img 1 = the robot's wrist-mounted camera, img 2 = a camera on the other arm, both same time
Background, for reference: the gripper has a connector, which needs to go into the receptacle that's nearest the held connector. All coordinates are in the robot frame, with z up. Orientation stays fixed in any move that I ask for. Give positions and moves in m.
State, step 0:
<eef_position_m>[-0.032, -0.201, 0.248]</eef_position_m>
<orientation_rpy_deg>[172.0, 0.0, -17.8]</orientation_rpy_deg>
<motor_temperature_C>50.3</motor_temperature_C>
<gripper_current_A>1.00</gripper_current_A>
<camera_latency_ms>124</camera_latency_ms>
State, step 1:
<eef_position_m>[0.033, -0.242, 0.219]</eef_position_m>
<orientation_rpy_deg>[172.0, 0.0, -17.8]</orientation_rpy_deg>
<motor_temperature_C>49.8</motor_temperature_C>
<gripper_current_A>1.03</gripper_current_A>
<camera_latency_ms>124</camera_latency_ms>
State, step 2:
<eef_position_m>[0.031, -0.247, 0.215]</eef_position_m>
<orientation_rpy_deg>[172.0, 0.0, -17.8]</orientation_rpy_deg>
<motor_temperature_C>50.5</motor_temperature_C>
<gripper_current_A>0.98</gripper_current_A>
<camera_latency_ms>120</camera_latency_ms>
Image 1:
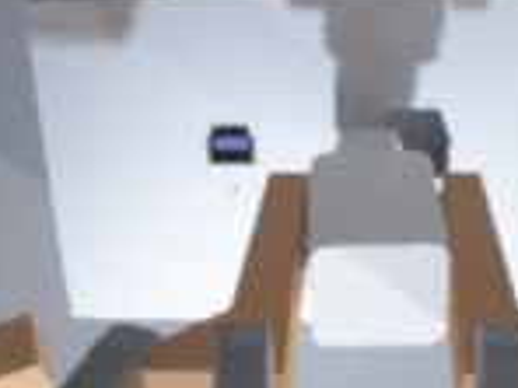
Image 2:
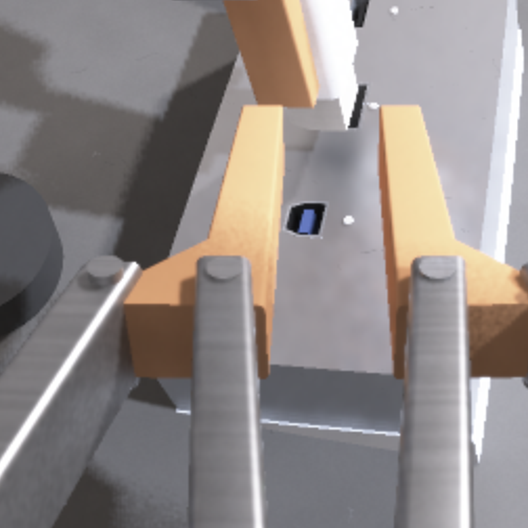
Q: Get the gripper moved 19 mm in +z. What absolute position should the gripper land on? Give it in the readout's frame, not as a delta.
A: [0.031, -0.247, 0.234]
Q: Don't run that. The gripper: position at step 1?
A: [0.033, -0.242, 0.219]
